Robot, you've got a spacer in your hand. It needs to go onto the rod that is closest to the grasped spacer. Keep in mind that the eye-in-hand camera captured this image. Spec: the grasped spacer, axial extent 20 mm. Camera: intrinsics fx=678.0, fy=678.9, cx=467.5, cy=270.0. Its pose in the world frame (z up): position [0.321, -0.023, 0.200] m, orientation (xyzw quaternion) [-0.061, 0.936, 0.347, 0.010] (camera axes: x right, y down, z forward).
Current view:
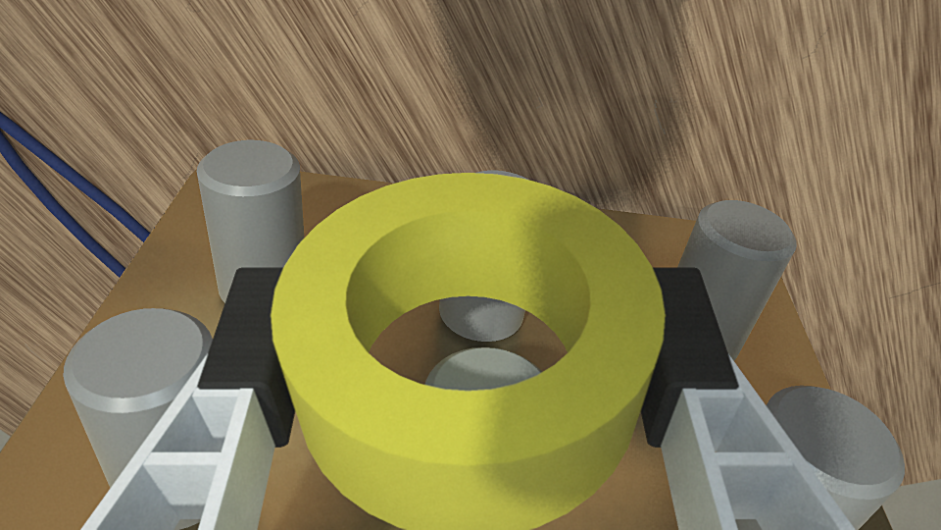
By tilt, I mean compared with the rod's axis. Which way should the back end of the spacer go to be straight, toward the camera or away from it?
Away from the camera, by 5°.
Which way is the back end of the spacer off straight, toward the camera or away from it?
Toward the camera, by 5°.
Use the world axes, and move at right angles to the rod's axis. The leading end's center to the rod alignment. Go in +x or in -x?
-x
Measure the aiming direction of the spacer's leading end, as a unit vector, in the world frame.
[-0.10, 0.99, -0.08]
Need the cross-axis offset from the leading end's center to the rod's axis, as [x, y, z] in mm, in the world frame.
[-4.6, 0.0, 0.1]
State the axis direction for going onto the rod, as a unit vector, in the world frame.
[0.00, 1.00, 0.00]
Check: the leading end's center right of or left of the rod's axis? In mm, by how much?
left, 4.5 mm
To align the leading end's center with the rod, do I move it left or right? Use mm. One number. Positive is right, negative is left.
4.5
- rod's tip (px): [492, 392]
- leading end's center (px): [468, 374]
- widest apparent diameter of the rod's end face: 118 px
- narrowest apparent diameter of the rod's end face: 92 px
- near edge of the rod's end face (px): [484, 440]
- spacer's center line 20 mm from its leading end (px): [468, 291]
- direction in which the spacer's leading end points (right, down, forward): [0.00, 0.71, 0.71]
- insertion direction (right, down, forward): [-0.11, 0.75, 0.65]
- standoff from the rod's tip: 3.7 mm
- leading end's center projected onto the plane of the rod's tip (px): [465, 388]
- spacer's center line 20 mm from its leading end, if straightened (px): [482, 284]
